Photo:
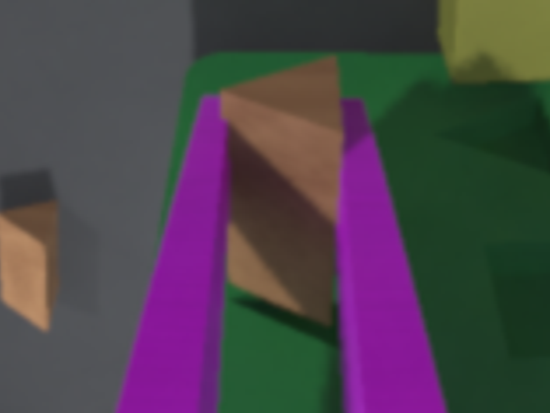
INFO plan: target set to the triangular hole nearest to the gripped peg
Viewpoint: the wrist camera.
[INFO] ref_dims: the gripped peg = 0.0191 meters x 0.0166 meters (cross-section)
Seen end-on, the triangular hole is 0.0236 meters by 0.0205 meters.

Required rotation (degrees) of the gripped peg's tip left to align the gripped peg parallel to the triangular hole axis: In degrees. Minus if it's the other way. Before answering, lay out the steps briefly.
Tip at (295, 282)
30 mm back along its center line: (298, 141)
If it were straight, that would be at (298, 142)
The difference has a component of 0.2 px right
At about 6.92 px/mm, that's 0.2 / 6.92 = 0.0 mm
Its back end leans asin(0.0 / 30) = 0° that way
Answer: 0

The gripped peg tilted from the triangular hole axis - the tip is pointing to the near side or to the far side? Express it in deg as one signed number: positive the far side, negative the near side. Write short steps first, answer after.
Tip at (295, 282)
30 mm back along its center line: (298, 141)
If it were straight, that would be at (298, 142)
The difference has a component of 0.8 px to the far side
At about 4.27 px/mm, that's 0.8 / 4.27 = 0.2 mm
Its back end leans asin(0.2 / 30) = 0° that way
Answer: 0

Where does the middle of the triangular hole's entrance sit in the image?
(307, 300)

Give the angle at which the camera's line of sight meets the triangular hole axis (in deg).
41

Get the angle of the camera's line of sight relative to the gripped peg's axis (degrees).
43

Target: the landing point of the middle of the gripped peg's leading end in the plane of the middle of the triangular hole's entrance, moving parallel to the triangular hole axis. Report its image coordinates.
(294, 302)
